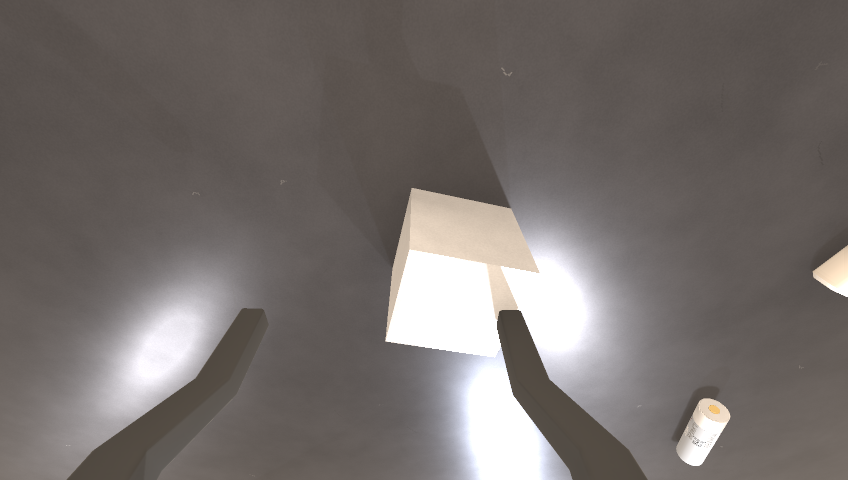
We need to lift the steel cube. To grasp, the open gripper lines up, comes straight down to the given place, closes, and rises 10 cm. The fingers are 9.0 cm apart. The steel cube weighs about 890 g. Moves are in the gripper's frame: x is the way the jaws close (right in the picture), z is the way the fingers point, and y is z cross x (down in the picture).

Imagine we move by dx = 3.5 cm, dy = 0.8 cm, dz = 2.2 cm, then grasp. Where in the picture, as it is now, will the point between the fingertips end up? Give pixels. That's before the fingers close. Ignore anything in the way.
[464, 296]

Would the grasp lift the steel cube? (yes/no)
yes

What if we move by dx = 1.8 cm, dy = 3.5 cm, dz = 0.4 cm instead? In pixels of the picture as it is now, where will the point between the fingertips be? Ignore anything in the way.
[427, 366]

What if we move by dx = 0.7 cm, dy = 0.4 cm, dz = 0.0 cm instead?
[401, 324]
